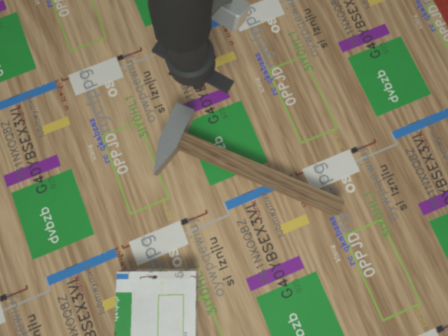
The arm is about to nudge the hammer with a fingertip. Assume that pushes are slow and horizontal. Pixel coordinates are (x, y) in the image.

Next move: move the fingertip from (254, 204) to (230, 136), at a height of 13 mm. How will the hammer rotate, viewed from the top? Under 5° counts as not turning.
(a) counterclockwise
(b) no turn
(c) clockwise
a
